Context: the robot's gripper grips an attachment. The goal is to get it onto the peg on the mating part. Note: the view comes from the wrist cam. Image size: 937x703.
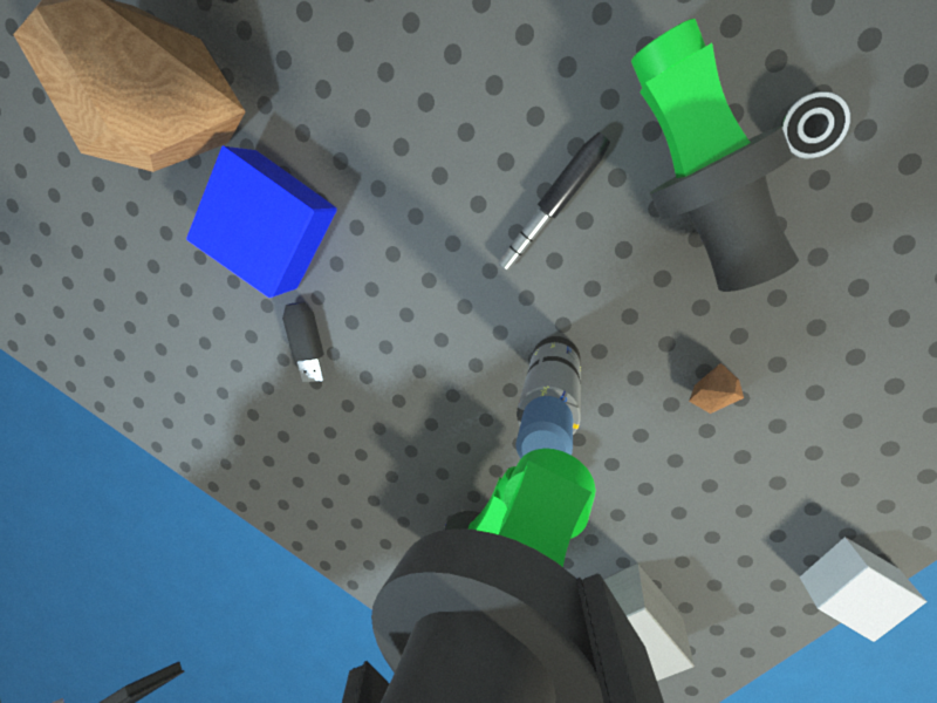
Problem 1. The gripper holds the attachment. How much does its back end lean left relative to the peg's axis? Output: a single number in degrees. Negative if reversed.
11
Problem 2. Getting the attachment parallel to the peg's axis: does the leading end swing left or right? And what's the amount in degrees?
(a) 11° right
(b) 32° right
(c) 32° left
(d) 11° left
d
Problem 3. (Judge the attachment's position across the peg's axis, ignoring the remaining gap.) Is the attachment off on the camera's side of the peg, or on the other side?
the camera's side
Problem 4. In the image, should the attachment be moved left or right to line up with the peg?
Left
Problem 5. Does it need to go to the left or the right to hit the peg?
left
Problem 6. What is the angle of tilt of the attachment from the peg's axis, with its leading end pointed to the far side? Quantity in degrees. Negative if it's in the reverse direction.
-7
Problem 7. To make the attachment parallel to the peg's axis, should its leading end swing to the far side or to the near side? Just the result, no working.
far side
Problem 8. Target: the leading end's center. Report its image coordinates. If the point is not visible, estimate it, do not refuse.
[554, 482]
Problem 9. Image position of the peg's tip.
[543, 450]
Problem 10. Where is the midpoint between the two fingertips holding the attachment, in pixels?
[494, 655]
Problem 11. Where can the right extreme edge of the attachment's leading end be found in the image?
[595, 493]
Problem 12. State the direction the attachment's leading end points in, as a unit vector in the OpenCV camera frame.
[0.38, -0.41, 0.83]
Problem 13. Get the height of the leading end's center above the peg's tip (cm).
2.05 cm
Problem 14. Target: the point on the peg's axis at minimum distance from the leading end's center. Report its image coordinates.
[538, 487]
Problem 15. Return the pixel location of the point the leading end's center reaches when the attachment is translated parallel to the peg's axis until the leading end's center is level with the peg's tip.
[557, 444]
